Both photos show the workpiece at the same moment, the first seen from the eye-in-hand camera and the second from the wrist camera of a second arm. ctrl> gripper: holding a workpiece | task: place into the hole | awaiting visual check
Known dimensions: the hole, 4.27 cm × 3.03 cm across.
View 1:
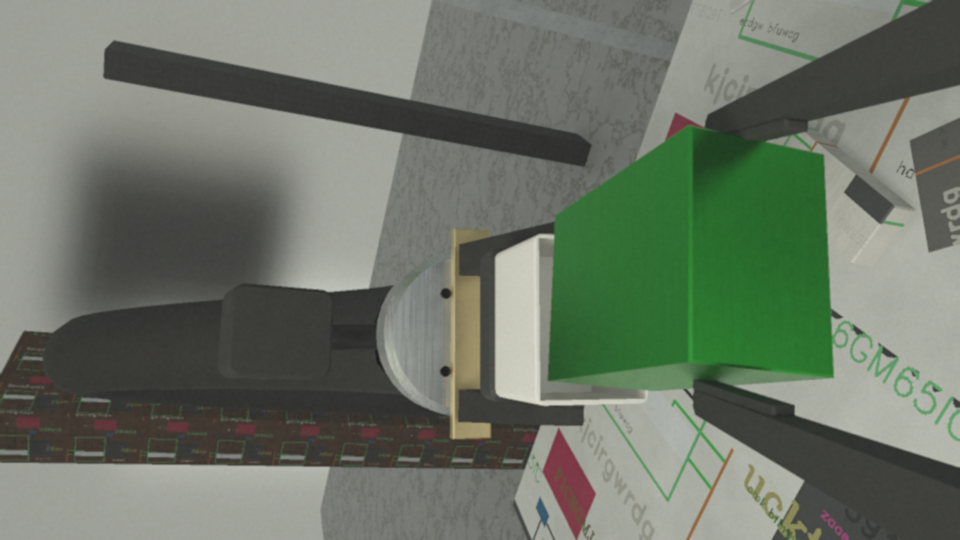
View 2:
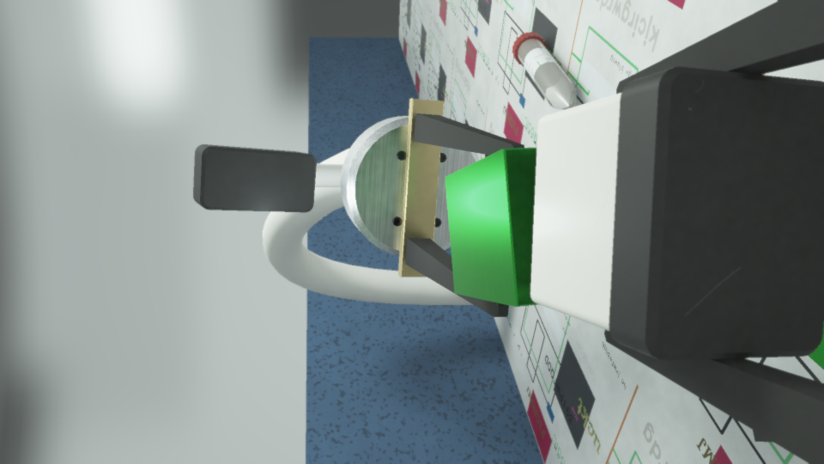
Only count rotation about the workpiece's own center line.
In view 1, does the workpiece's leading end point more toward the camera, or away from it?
away

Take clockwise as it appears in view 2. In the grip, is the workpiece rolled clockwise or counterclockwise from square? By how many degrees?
counterclockwise, 6°

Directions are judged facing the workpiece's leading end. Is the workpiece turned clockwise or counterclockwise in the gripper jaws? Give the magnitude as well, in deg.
counterclockwise, 6°

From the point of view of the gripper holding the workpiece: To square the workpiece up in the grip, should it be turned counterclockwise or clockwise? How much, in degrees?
counterclockwise, 6°

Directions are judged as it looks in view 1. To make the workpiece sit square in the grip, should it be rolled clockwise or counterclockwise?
counterclockwise
